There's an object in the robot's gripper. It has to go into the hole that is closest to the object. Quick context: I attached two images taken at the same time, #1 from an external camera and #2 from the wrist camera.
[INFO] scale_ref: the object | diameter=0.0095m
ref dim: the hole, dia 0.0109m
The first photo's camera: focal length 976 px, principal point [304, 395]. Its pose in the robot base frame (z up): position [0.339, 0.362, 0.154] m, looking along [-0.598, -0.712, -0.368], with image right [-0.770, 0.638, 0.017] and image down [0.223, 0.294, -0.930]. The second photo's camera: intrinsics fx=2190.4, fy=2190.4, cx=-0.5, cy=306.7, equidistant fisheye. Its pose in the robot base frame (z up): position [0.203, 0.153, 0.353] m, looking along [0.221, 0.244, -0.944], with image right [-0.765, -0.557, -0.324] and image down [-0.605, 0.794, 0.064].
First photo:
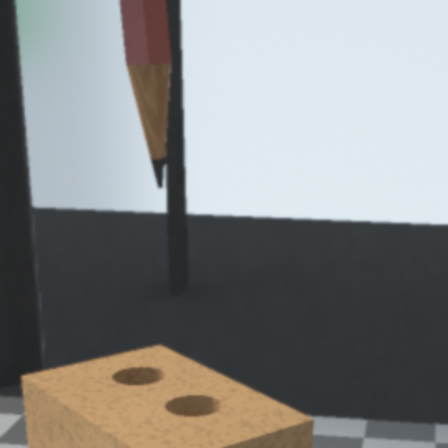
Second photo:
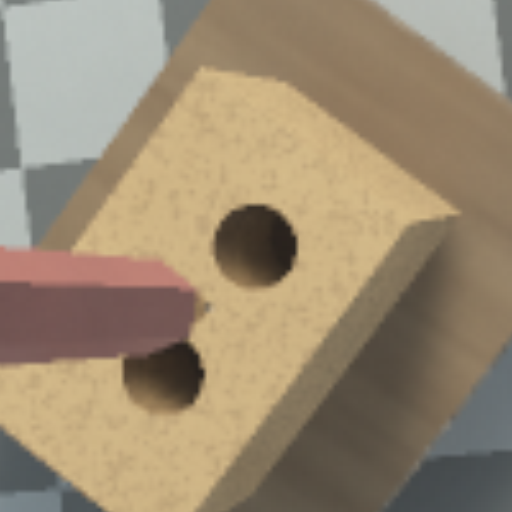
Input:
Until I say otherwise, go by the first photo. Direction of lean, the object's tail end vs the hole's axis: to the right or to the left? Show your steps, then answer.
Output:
Leading end at [160, 188]
30 mm back along its center line: [144, 21]
If it were straight, that would be at [154, 21]
The difference has a component of 9.7 px to the left
At about 5.57 px/mm, that's 9.7 / 5.57 = 1.7 mm
Its tail end leans asin(1.7 / 30) = 3° that way, so its leading end points to the right
Answer: left
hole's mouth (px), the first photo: [138, 375]
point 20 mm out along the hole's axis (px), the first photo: [134, 281]
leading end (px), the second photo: [207, 307]
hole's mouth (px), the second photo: [254, 247]
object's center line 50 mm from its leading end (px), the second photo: [74, 307]
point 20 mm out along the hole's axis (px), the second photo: [218, 253]
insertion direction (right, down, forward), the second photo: [0.32, -0.06, 0.94]
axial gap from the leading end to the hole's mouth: 38.1 mm
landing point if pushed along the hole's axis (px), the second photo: [277, 287]
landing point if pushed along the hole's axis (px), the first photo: [167, 373]
